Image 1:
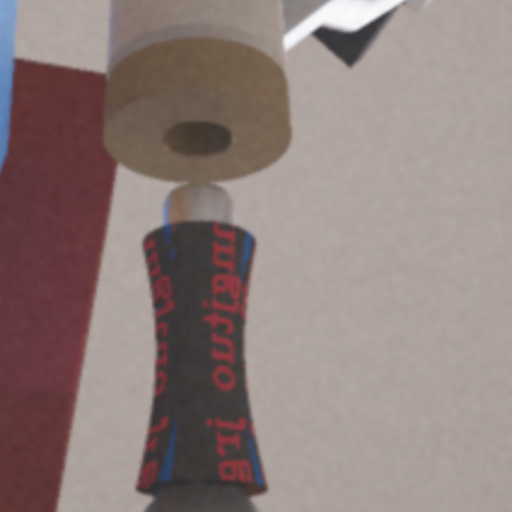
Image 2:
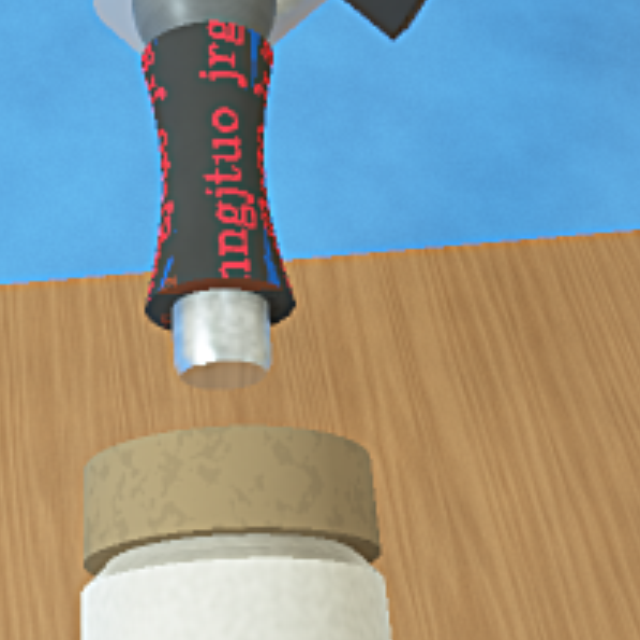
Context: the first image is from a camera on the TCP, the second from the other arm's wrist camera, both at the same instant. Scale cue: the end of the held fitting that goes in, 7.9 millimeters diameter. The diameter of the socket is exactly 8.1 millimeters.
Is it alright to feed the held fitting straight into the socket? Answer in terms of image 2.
Yes. It's lined up and straight, so slide it straight in.
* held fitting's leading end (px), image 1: [198, 197]
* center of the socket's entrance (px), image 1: [197, 140]
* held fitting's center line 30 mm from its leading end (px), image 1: [201, 489]
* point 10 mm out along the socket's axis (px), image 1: [198, 220]
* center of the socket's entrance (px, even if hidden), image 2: [227, 468]
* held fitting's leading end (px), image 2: [223, 375]
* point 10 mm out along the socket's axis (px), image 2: [220, 342]
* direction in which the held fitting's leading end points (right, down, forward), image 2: [0.04, 0.84, -0.54]
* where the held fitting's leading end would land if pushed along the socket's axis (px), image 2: [228, 468]
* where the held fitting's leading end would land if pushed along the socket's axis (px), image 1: [197, 140]
